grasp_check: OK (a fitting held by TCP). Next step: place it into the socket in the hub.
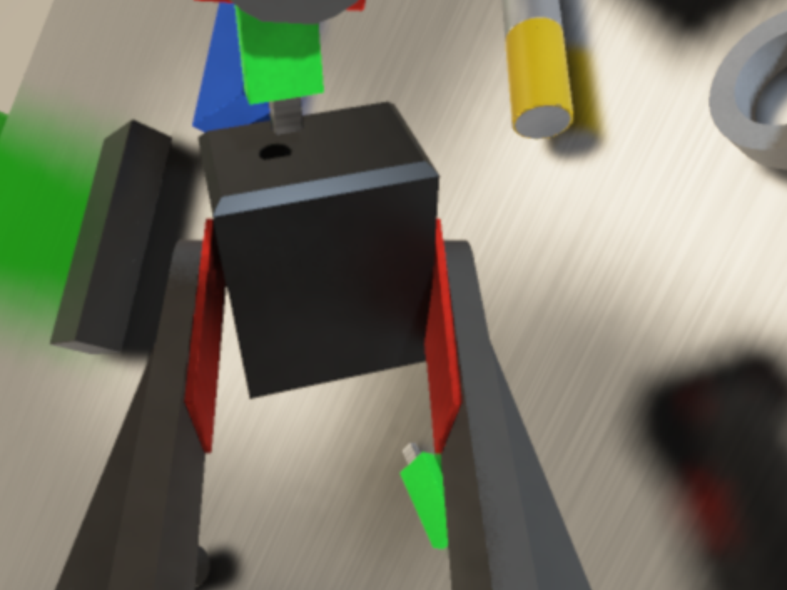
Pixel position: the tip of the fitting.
[287, 128]
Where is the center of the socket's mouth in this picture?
[275, 152]
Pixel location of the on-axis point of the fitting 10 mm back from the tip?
[280, 51]
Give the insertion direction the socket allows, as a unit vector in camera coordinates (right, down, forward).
[0.06, 0.73, 0.68]
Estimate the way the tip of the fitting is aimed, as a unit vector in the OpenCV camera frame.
[0.05, 0.74, 0.67]
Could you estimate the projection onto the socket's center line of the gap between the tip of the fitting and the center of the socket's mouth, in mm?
7.8
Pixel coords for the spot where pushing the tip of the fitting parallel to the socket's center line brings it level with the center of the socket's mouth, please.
[293, 180]
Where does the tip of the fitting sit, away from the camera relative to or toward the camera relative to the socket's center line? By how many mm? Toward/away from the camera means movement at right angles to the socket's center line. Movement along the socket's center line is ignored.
7.4 mm toward
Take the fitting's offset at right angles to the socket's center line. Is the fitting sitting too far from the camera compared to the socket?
No
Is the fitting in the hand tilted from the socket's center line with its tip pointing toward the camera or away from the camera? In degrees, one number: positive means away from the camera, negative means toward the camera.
-1
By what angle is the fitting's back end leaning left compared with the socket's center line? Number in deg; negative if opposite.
0
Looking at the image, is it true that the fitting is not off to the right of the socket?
No
